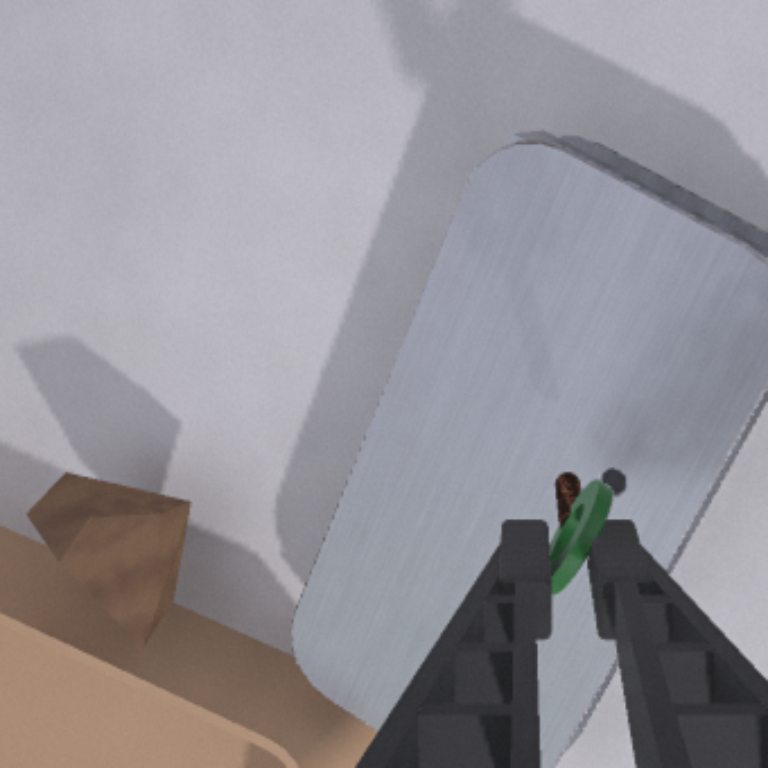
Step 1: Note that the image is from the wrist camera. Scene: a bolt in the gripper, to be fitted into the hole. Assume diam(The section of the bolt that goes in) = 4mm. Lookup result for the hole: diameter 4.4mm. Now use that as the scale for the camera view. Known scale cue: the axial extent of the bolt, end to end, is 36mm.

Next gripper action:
Swing the bolt's back end 21.8° left and 2.5° down in the image, pivoting on its leading end. Move the bolt 3.7 mm right and 2.7 mm down in the image. Then guide it straight in.
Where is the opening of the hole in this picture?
[612, 482]
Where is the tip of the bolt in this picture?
[567, 483]
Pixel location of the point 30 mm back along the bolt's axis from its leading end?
[575, 542]
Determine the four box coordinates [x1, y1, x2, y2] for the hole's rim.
[599, 469, 625, 495]
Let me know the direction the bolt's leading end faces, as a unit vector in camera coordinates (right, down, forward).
[0.00, -0.28, 0.96]
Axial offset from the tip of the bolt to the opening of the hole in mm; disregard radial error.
11.2 mm
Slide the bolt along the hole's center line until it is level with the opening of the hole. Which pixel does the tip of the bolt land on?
[591, 464]
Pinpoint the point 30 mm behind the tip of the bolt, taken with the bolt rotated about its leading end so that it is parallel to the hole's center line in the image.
[490, 546]
